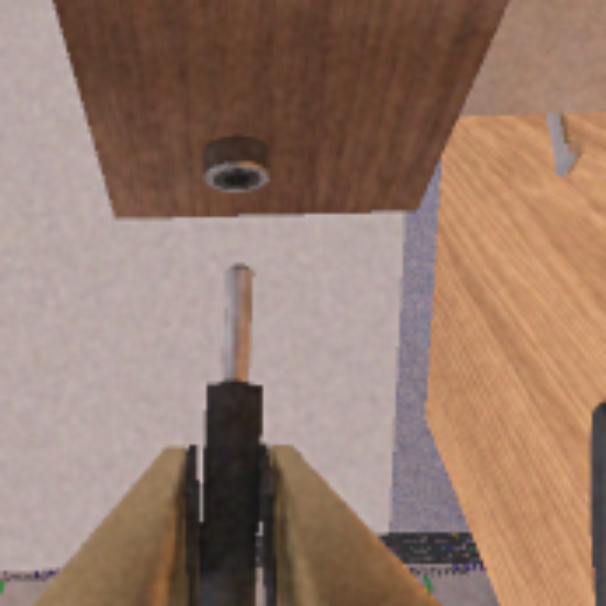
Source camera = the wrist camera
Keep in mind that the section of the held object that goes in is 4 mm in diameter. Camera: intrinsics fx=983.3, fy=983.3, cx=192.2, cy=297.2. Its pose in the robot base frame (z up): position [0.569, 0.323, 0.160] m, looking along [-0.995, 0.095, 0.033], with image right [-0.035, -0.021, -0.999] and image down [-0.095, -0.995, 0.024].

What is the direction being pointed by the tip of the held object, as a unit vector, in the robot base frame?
[-0.10, 0.99, -0.07]
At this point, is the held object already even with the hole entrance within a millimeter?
no
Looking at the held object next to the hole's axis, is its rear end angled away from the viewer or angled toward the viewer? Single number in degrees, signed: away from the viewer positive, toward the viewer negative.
7
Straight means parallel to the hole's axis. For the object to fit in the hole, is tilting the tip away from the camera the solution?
Yes
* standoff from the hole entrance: 14.8 mm
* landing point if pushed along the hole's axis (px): x=237, y=177
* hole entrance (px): x=237, y=179
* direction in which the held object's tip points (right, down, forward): [0.05, -0.98, 0.19]
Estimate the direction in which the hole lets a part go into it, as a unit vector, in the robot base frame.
[-0.23, 0.97, 0.00]
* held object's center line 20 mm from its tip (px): x=234, y=399
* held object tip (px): x=240, y=266
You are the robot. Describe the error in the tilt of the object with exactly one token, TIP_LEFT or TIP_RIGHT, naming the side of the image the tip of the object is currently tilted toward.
TIP_RIGHT
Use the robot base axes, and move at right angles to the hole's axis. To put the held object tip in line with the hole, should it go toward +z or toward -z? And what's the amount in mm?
0.0 mm
